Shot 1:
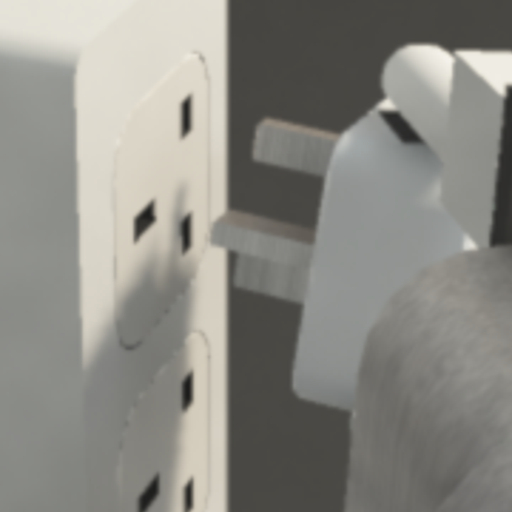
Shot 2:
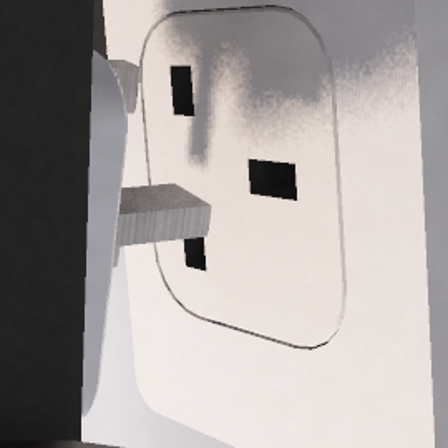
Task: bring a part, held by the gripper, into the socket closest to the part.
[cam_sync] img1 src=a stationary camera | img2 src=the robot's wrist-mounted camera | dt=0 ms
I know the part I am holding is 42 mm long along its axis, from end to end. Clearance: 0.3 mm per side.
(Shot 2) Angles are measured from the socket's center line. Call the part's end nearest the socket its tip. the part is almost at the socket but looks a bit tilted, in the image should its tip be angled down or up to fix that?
its tip should be angled up.
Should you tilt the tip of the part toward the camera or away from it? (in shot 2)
away
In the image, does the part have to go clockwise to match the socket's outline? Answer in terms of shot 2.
No.
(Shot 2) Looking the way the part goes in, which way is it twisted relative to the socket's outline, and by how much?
Clockwise, 14°
